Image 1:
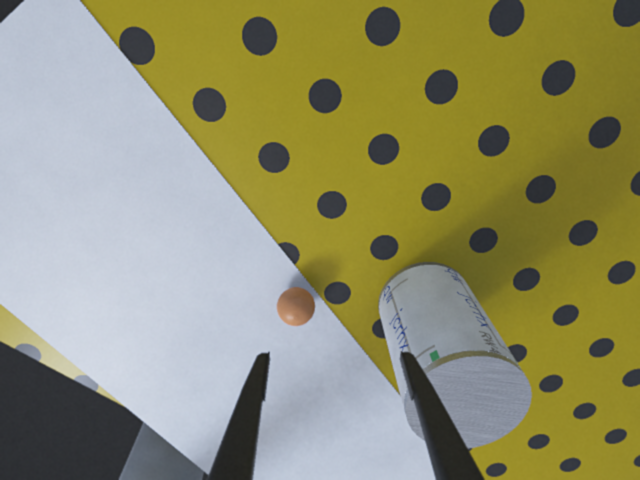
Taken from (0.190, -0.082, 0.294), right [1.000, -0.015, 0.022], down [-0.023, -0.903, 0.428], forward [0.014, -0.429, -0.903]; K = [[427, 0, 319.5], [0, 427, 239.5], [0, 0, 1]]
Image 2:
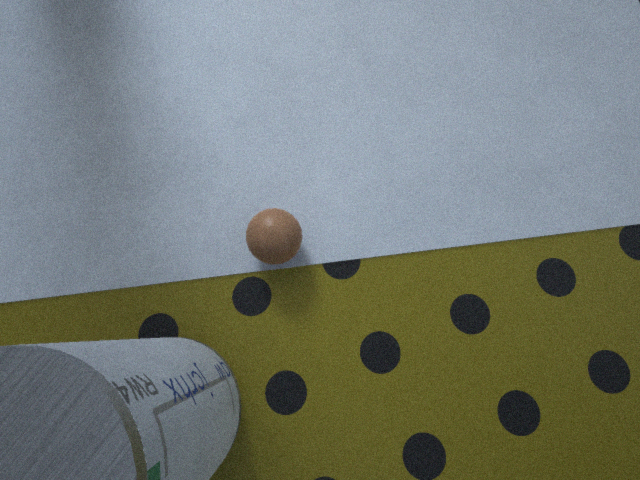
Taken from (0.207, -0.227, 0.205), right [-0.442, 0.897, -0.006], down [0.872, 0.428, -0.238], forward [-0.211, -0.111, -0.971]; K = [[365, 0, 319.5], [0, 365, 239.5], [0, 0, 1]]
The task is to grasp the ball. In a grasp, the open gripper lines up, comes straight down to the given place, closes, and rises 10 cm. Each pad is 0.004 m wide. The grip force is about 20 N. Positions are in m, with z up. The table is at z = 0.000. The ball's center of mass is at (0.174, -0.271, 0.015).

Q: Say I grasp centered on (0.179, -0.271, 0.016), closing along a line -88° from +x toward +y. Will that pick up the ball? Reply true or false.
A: true
